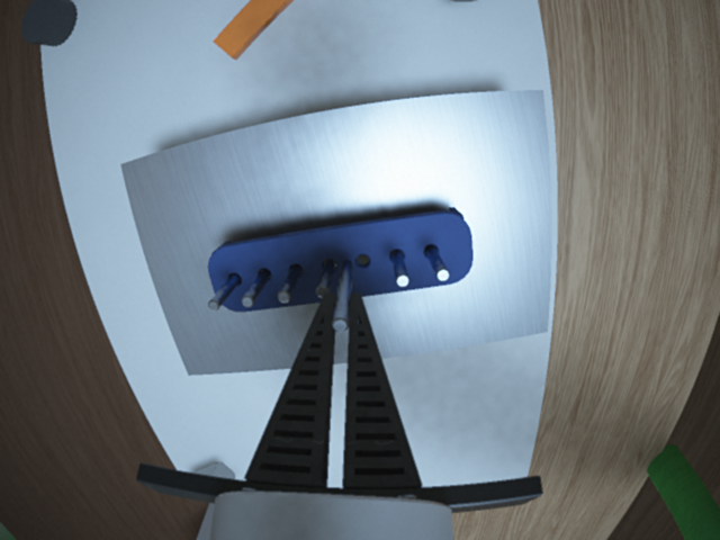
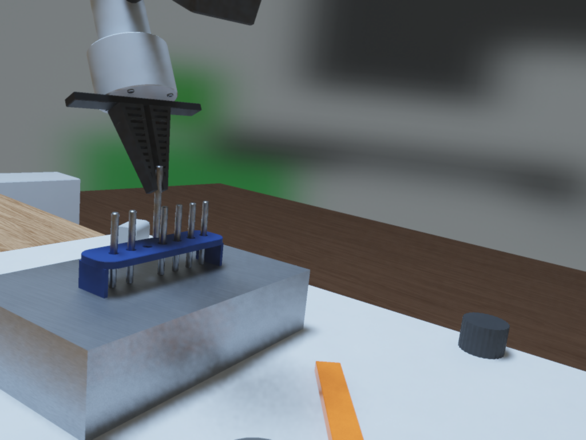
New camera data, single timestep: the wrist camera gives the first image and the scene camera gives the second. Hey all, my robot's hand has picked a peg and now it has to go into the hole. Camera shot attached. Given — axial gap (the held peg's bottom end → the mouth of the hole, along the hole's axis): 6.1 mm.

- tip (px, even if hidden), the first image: (347, 264)
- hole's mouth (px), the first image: (363, 261)
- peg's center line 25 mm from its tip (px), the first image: (344, 287)
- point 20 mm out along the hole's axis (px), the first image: (362, 277)
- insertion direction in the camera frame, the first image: [0.02, -0.35, 0.94]
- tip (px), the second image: (155, 237)
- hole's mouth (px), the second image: (147, 246)
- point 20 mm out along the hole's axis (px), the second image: (148, 220)
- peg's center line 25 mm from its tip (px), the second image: (157, 205)
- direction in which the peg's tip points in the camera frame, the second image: [-0.10, 0.97, 0.21]
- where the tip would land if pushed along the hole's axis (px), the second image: (155, 245)
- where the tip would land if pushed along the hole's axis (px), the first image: (347, 260)

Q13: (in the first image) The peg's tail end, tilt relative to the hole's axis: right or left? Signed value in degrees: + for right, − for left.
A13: 0

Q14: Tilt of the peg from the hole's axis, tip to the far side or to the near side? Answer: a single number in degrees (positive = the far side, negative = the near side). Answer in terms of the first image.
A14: 0

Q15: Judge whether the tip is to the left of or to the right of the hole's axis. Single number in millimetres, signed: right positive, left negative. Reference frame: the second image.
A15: 5.9

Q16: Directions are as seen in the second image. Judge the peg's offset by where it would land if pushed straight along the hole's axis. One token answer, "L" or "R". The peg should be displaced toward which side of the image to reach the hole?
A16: L

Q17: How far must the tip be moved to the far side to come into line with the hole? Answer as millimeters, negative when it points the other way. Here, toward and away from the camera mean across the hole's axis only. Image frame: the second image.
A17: -3.5

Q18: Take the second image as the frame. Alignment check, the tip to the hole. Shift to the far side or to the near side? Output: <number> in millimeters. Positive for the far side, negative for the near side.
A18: -3.5
